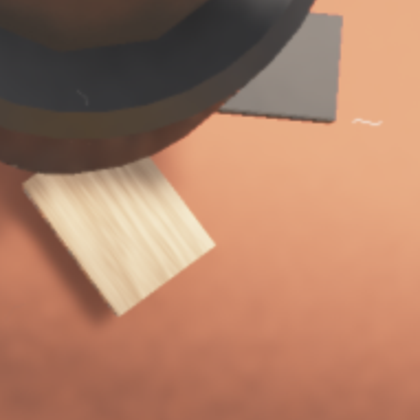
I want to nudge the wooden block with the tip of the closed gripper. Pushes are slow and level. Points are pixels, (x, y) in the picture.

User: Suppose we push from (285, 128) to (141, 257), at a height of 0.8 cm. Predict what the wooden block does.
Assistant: It slides, and turns clockwise by about 45° (seen from above).
